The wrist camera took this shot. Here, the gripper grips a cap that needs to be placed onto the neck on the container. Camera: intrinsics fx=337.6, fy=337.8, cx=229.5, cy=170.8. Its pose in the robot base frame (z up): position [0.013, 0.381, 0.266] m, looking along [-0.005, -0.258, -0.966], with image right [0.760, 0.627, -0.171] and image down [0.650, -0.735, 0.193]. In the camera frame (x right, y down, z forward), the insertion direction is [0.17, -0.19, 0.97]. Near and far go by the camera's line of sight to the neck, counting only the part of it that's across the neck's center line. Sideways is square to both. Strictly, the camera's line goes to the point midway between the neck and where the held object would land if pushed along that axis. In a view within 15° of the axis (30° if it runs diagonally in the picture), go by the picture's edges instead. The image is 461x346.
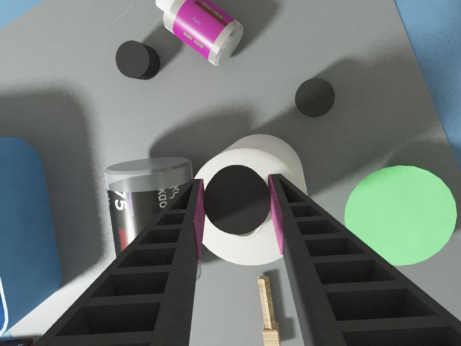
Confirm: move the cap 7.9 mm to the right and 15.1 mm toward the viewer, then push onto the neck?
Not yet. That move goes the wrong way. Tilt the cap's back end 5° to the left and 11° away from the viewer, pivoting on its leading end. Move the cap 7.9 mm to the right and 15.1 mm away from the viewer. Then slide it straight on.

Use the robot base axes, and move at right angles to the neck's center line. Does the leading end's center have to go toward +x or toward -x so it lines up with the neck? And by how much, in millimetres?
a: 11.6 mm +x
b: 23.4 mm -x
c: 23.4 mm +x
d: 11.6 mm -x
a

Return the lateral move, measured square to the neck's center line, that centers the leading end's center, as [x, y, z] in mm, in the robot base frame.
[11.6, -12.6, 0.0]

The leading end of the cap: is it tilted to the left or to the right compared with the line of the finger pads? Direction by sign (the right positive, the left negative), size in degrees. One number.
0

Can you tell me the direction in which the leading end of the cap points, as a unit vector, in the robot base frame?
[-0.04, -0.20, -0.98]
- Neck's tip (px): (242, 220)
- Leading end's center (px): (236, 193)
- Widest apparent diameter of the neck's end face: 40 px
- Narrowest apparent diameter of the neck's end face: 37 px
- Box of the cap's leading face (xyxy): [207, 164, 265, 222]
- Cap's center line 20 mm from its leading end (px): (237, 200)
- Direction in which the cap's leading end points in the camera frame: [0.01, -0.06, 1.00]
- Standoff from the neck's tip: 12.4 mm
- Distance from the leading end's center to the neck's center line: 17.1 mm
